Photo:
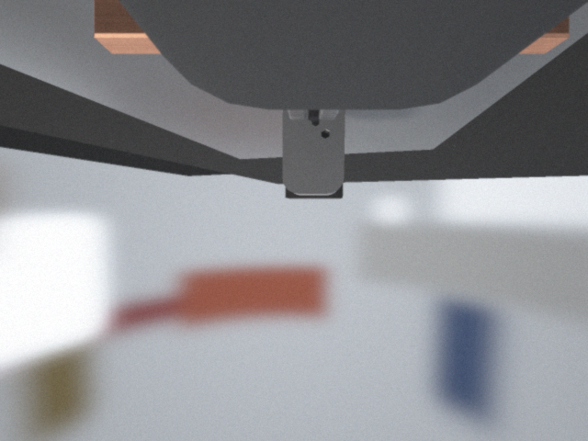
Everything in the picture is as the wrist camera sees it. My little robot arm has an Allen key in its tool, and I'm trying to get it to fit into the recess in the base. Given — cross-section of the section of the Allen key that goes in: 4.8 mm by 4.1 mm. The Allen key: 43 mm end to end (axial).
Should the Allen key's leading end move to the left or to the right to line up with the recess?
Right
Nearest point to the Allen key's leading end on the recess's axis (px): x=326, y=125
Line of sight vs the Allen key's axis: 21.0°
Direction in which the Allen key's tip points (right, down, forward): [0.11, -0.03, 0.99]
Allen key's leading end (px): x=315, y=122
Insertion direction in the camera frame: [0.11, -0.06, 0.99]
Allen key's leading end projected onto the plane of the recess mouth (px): x=316, y=130
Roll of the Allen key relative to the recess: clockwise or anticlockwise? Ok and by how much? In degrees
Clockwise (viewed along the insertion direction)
Unclear from this view: somewhere between 4.0° clockwise and 26.0° anticlockwise. A closer look or another angle would help.
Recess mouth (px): x=325, y=133
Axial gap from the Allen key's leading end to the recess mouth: 14.2 mm
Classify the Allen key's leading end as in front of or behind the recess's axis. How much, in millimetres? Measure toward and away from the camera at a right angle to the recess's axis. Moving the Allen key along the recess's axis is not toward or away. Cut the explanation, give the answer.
Behind, 2.2 mm
